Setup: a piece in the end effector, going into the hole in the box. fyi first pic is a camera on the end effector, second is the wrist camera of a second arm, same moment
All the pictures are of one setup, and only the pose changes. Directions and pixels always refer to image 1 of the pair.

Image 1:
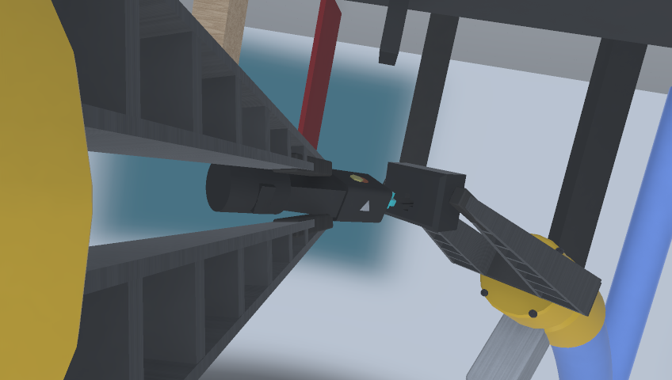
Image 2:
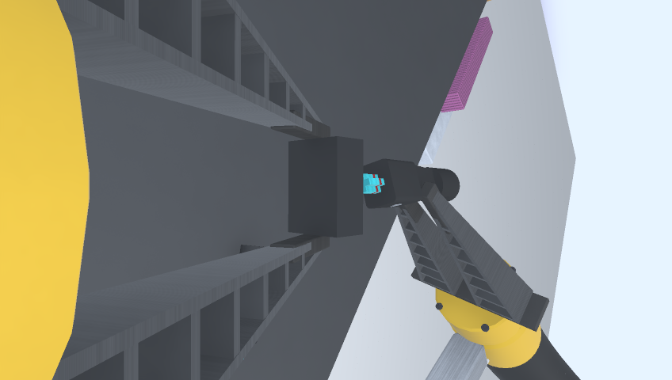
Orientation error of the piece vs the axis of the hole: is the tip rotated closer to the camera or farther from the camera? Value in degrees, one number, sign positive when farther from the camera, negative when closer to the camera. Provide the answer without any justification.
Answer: 1.3
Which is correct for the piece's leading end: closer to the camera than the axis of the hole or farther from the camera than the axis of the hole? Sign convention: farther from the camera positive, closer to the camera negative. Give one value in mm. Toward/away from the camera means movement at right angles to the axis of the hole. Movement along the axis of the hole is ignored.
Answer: 0.6

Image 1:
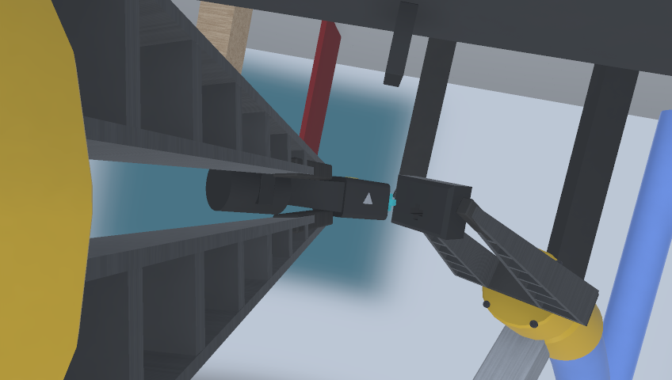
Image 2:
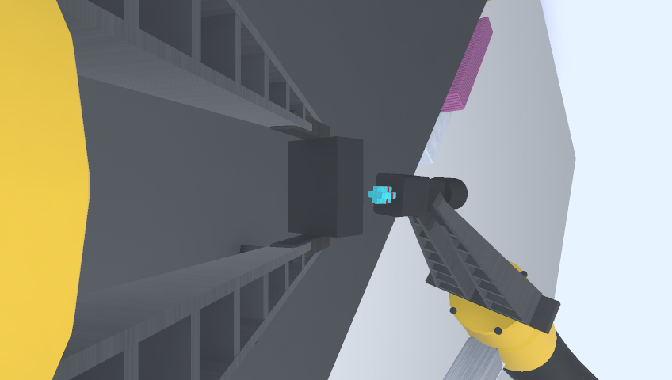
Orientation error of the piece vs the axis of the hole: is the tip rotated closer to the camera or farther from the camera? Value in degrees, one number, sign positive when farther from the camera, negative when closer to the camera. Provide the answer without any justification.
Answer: 0.8
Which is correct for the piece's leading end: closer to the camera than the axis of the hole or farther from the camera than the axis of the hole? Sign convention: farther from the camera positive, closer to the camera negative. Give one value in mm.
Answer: -4.8

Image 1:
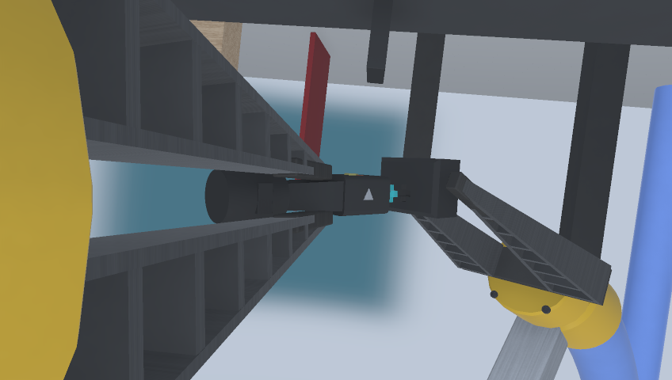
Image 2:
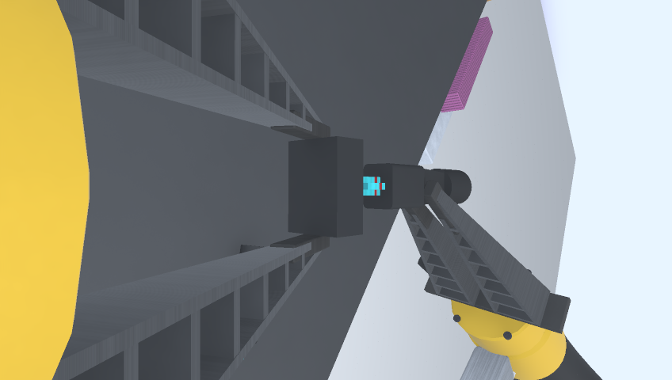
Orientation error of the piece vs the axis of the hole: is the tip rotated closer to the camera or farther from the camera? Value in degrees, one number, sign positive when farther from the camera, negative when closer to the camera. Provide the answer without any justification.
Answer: 0.1
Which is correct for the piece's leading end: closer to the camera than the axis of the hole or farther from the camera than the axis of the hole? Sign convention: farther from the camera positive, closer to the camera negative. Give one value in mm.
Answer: 0.0
